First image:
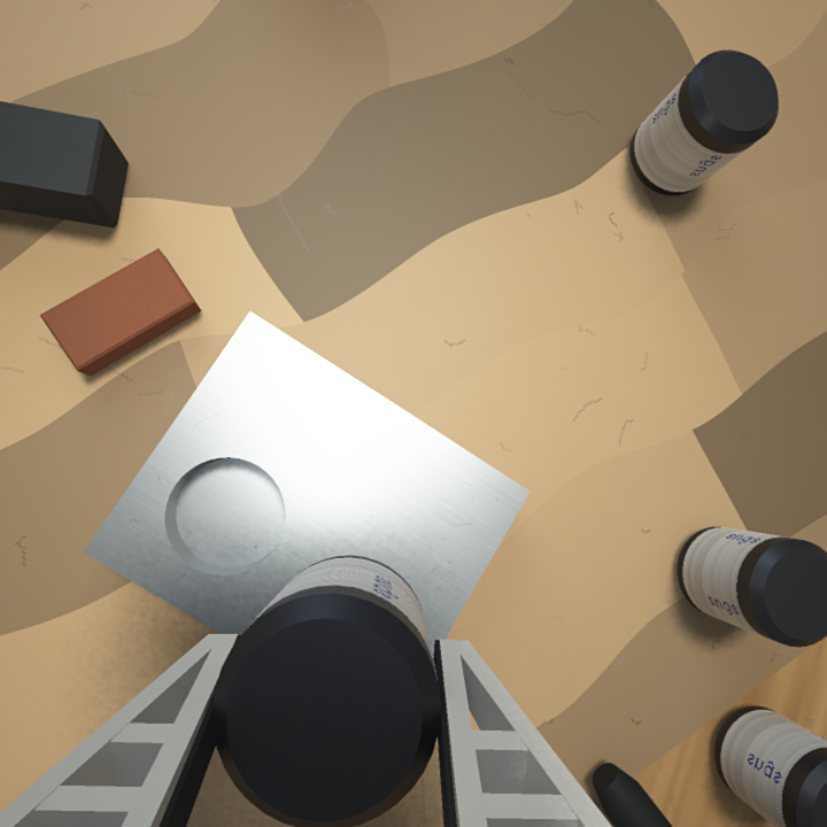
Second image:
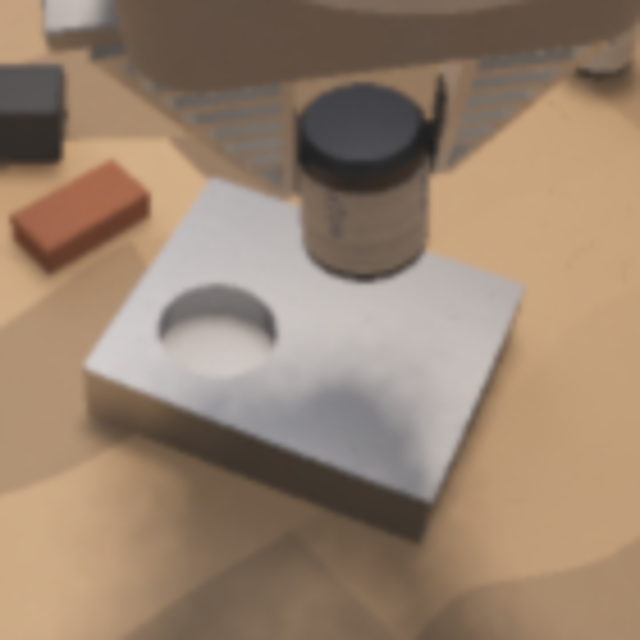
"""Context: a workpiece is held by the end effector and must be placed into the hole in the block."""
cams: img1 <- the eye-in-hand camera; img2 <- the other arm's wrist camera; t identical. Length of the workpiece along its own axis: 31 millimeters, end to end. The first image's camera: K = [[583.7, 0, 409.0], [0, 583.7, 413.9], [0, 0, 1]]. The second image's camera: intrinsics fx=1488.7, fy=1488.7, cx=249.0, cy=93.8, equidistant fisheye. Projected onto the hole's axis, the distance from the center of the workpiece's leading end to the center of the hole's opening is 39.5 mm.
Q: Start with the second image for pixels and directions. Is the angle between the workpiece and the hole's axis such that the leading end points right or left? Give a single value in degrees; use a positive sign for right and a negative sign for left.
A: 6
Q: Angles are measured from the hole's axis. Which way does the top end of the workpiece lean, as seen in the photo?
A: Left
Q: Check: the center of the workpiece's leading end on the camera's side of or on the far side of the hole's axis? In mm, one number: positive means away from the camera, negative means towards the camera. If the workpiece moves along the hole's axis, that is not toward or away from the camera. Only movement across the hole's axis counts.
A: -8.6
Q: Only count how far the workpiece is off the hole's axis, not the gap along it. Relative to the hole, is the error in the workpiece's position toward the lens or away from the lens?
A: Toward the lens
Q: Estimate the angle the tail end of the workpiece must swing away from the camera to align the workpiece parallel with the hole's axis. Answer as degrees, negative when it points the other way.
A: 1
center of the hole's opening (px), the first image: x=226, y=515
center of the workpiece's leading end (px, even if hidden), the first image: x=348, y=631
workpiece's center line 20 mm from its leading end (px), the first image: x=335, y=679
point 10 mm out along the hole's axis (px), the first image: x=217, y=520
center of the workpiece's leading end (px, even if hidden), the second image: x=365, y=241
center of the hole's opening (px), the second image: x=217, y=329
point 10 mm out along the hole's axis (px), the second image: x=218, y=298
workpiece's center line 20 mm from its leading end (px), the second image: x=362, y=164
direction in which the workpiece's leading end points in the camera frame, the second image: [0.08, 0.74, 0.67]
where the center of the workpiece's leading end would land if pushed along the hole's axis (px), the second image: x=347, y=373
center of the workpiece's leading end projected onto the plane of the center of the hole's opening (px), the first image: x=342, y=580
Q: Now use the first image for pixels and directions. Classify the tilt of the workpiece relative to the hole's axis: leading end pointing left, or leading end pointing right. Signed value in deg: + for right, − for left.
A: 6
